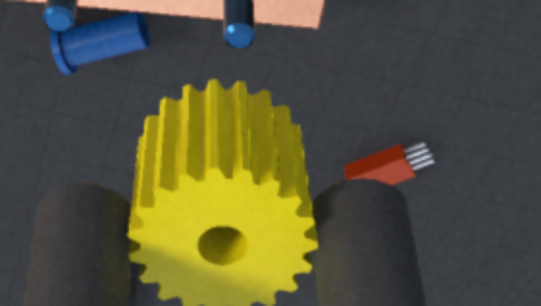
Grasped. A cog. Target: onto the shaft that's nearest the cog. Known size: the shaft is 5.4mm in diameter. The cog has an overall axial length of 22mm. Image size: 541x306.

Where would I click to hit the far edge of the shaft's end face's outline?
(239, 47)

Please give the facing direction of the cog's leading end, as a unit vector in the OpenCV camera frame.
[0.01, -0.49, 0.87]

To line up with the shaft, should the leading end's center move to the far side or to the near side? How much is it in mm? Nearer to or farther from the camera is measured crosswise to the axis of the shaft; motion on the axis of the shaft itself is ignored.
Far side, 0.3 mm

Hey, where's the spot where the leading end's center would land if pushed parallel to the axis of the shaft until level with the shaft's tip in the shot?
(219, 37)

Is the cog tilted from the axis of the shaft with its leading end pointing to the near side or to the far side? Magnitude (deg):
Far side, 10 degrees

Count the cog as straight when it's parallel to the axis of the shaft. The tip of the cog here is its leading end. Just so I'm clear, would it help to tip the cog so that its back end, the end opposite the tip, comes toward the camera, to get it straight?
No

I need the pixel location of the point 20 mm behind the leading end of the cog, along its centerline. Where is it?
(222, 236)

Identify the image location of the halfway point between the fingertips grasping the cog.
(221, 206)

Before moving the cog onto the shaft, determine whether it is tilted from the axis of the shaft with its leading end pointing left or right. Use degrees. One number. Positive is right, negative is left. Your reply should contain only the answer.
0

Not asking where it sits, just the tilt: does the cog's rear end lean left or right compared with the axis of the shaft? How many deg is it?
0 degrees

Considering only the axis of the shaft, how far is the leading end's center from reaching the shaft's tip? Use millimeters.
27.2 mm

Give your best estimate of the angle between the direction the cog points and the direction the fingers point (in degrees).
16 degrees

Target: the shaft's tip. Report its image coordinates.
(239, 38)

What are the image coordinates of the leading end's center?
(220, 150)

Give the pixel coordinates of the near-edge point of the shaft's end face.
(239, 29)
